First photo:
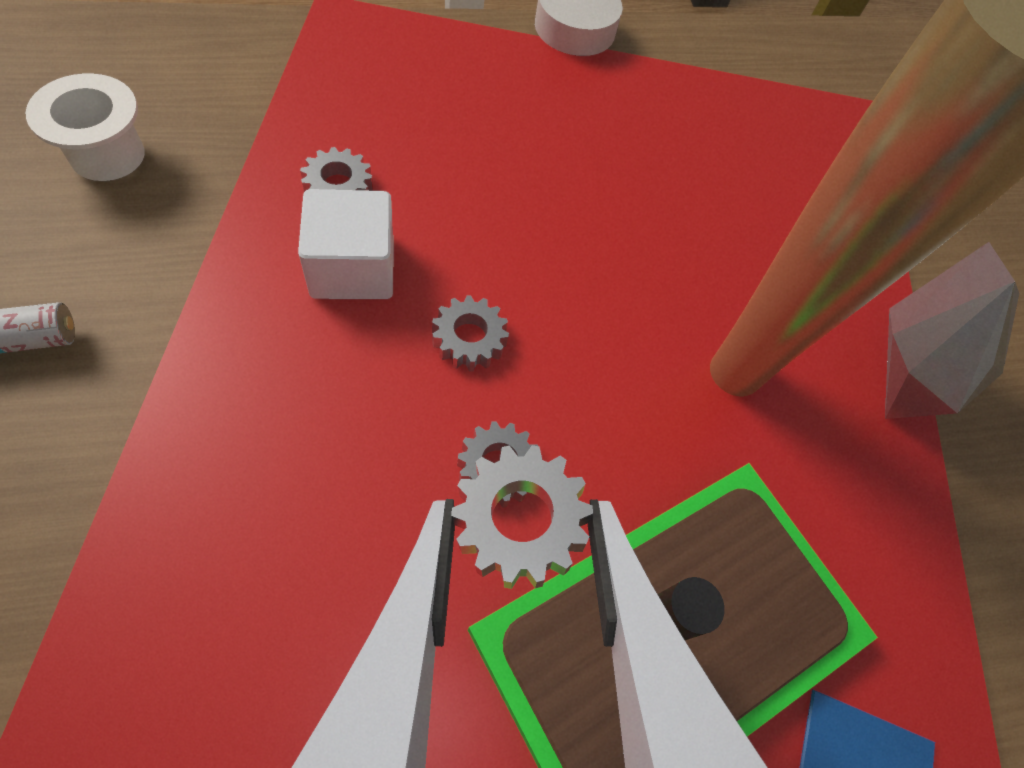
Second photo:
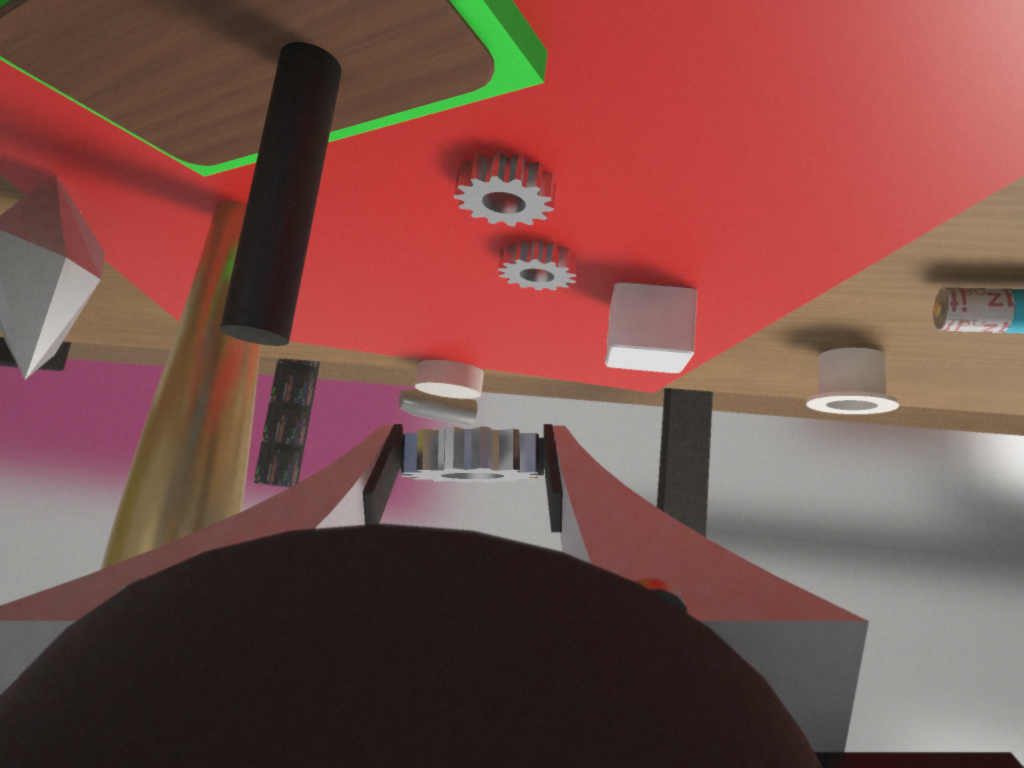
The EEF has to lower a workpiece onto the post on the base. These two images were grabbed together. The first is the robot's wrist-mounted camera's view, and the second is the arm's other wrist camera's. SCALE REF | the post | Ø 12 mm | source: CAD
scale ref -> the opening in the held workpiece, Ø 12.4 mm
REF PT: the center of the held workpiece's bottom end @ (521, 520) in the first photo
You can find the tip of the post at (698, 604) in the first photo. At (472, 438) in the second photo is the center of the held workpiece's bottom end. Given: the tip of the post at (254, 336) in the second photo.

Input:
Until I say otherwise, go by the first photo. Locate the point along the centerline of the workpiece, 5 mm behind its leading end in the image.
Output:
(522, 513)
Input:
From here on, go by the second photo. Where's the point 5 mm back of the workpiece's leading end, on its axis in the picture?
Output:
(472, 463)
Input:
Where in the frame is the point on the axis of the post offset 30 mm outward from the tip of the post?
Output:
(220, 502)
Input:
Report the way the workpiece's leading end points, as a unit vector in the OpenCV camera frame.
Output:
[0.00, -0.97, 0.23]
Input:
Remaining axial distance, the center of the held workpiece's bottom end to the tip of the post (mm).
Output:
12.2 mm
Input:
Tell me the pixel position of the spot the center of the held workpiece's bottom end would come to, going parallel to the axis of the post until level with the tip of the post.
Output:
(480, 378)
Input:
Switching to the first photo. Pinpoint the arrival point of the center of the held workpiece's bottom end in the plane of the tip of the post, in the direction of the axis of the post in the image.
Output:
(514, 535)
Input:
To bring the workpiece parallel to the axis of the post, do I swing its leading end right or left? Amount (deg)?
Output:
Left, 7°
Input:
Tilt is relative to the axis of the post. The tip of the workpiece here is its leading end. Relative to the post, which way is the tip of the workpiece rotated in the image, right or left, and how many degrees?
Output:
Right, 7 degrees
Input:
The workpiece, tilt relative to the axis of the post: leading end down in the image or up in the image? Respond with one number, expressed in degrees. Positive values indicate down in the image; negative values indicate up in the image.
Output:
-1
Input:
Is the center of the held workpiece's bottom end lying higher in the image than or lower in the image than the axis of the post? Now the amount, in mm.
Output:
Higher, 14.2 mm
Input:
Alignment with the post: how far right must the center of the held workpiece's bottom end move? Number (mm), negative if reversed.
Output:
40.7
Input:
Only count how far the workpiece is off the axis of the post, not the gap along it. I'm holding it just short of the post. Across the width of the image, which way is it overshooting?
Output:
To the left.
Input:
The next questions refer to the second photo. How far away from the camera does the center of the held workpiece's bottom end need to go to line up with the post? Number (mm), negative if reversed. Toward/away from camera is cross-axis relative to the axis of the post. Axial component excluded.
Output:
-4.3
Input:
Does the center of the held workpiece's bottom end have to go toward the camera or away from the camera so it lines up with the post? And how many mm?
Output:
Toward, 4.3 mm
